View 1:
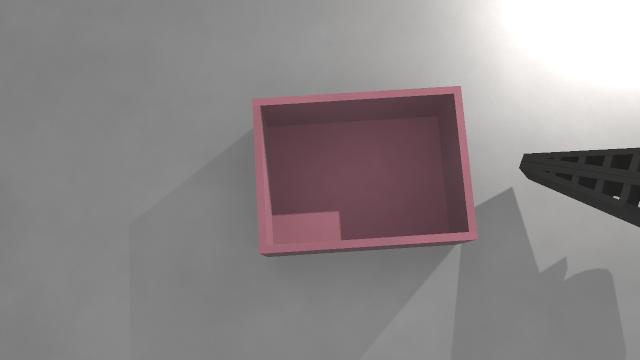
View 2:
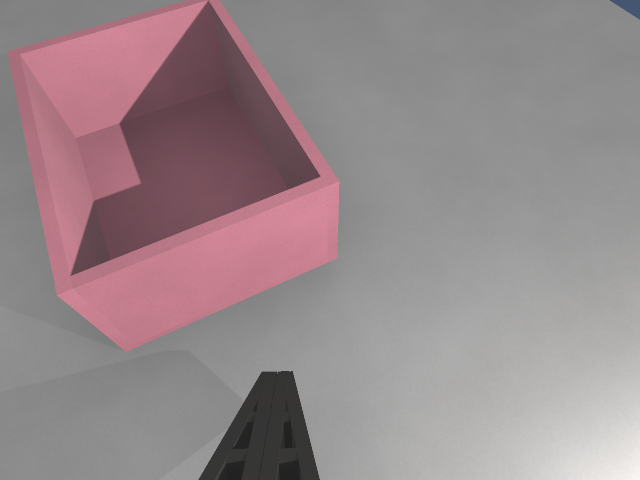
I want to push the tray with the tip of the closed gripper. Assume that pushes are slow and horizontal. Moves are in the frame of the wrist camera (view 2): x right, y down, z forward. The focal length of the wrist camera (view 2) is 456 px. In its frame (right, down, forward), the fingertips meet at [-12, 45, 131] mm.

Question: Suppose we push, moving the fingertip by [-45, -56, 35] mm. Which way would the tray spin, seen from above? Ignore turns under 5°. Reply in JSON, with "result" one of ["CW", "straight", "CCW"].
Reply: {"result": "CW"}

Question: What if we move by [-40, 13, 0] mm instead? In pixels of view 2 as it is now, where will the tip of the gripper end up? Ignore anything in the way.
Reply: [139, 443]

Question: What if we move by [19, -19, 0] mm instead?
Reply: [346, 330]
